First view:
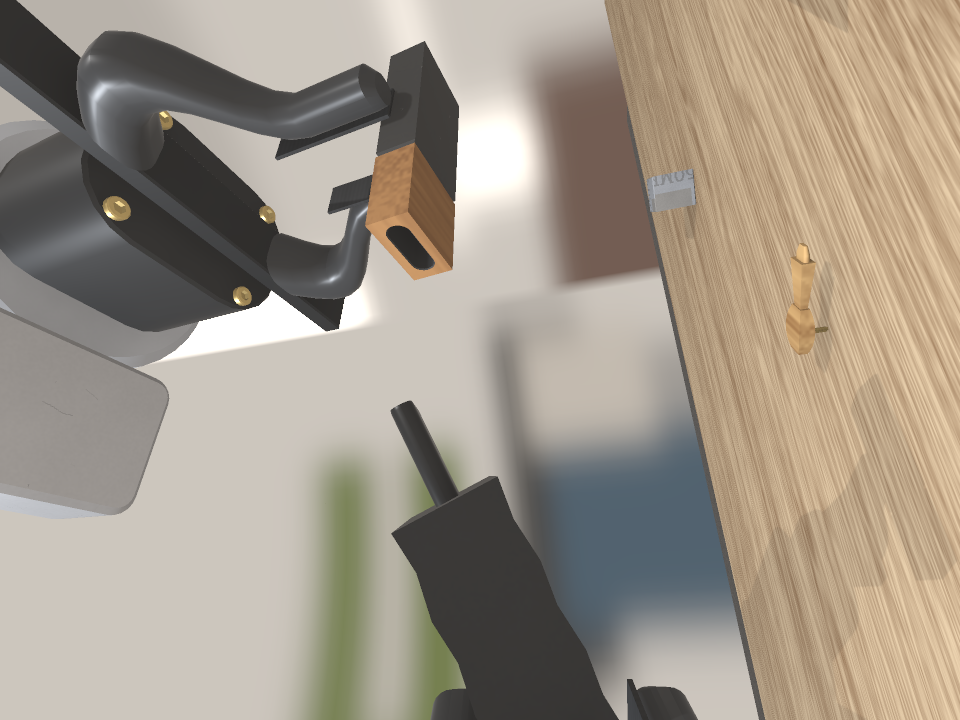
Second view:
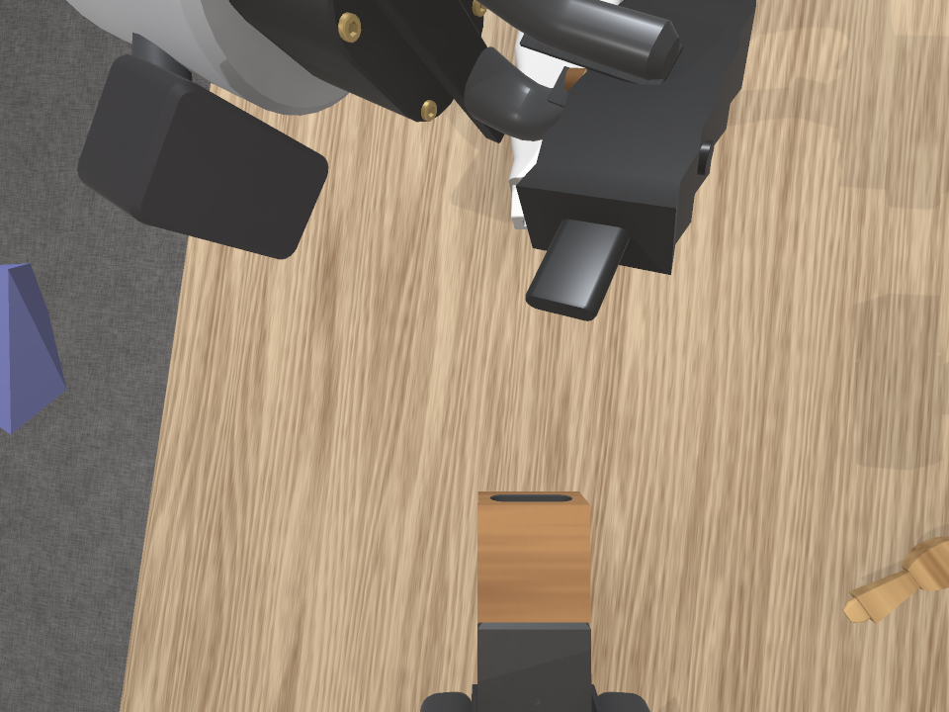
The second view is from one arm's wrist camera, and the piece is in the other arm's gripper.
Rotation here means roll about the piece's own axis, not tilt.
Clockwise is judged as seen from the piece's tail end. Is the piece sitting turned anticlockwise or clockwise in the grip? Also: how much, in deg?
4.2 degrees clockwise
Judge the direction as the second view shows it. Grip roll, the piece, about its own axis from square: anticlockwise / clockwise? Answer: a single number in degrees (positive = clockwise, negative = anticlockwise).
-4.2
